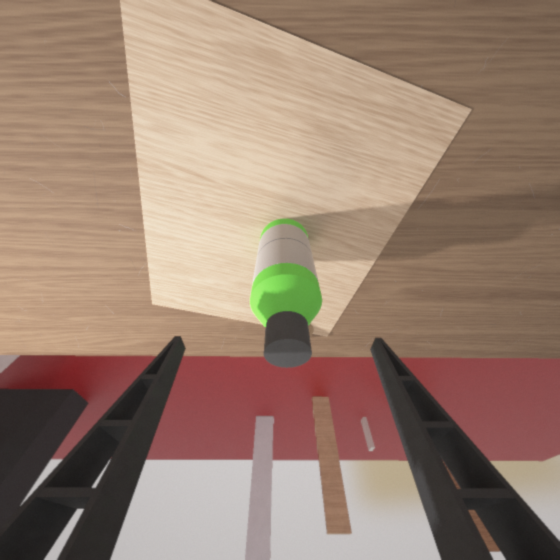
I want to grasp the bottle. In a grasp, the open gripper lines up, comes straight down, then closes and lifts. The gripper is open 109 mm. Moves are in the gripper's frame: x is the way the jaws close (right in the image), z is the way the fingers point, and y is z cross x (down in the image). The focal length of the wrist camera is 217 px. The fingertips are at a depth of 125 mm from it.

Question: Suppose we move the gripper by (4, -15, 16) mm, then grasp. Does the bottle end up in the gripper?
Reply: No.
